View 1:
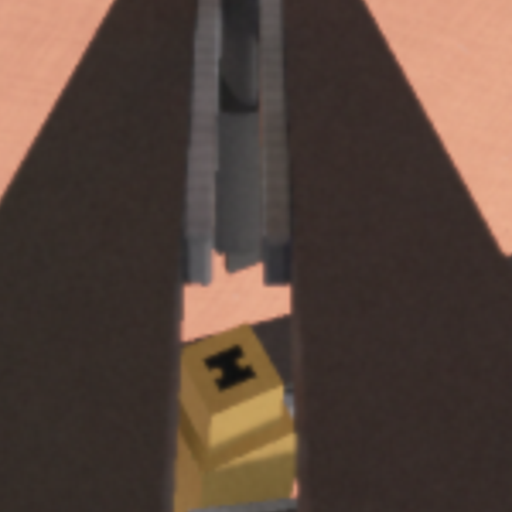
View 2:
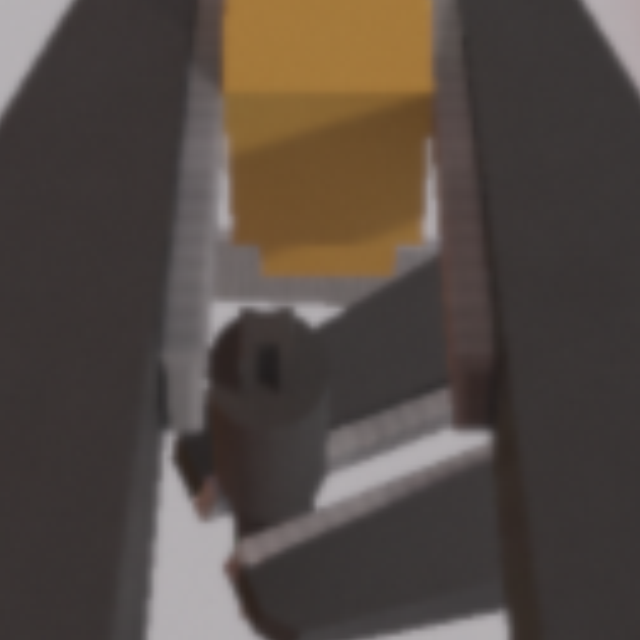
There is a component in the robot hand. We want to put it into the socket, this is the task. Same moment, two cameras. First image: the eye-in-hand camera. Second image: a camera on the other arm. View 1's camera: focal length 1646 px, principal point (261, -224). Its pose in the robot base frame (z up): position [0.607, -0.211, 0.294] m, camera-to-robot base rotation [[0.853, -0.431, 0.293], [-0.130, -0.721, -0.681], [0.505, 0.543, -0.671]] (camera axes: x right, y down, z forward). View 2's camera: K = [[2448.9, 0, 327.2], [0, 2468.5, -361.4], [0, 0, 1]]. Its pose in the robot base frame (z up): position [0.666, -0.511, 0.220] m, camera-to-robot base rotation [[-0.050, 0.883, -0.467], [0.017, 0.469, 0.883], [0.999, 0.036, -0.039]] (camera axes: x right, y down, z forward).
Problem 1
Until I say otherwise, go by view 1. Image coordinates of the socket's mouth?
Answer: (229, 367)
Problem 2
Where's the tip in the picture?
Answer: (237, 256)
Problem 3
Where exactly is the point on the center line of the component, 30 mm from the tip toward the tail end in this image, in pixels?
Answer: (239, 40)
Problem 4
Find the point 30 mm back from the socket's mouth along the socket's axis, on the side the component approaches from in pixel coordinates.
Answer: (243, 168)
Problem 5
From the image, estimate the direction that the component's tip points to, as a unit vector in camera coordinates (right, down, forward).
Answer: [-0.02, 0.79, 0.61]
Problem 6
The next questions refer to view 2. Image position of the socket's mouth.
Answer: (327, 213)
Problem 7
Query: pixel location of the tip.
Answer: (266, 333)
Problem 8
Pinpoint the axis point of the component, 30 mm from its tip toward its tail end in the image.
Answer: (272, 495)
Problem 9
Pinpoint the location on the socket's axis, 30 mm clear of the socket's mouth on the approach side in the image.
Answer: (327, 415)
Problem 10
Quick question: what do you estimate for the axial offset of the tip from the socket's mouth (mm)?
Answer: 12 mm
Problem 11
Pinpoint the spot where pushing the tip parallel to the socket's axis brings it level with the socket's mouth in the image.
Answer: (263, 248)
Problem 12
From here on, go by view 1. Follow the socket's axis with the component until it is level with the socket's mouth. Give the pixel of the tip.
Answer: (232, 328)
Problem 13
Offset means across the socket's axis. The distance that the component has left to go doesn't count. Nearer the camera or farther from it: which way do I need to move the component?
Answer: Nearer the camera.
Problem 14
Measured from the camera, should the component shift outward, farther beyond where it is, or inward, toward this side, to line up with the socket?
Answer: Inward
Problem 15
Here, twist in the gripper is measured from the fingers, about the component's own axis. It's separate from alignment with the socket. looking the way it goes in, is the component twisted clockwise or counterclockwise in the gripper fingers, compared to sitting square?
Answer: counterclockwise
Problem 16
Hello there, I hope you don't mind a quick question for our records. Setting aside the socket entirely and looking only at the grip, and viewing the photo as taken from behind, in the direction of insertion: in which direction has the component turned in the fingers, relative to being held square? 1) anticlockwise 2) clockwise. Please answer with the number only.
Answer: 1
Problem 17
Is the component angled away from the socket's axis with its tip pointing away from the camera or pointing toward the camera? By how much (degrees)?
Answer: Away, 1 deg
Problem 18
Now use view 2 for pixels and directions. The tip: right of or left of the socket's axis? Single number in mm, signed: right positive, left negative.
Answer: -4
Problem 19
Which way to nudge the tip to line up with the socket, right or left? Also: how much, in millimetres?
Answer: Right, 4 mm
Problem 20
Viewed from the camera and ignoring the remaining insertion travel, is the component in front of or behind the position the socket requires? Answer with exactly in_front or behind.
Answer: in_front
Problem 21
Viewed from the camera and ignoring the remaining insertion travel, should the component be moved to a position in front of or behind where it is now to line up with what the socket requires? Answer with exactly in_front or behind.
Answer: behind
